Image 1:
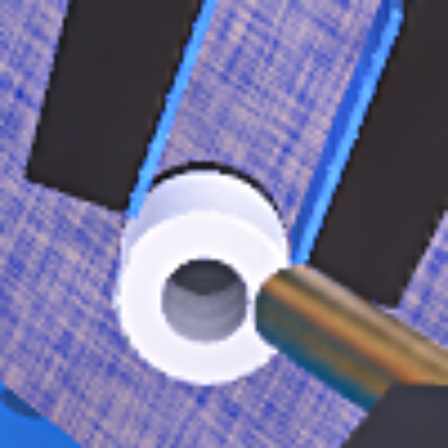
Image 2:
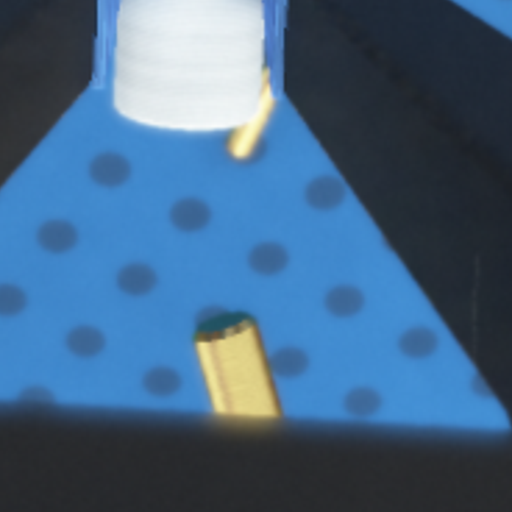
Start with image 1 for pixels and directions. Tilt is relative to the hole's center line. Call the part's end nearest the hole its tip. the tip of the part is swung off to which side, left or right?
left
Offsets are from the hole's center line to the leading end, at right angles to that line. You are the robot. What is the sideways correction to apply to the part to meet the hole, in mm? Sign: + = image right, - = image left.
-6.3 mm
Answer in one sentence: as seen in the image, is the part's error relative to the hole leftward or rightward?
Its error is rightward.
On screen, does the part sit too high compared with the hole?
Yes
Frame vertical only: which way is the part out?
Toward the top
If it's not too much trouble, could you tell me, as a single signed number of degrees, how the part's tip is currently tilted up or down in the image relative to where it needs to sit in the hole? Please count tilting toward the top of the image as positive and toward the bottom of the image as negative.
+2°
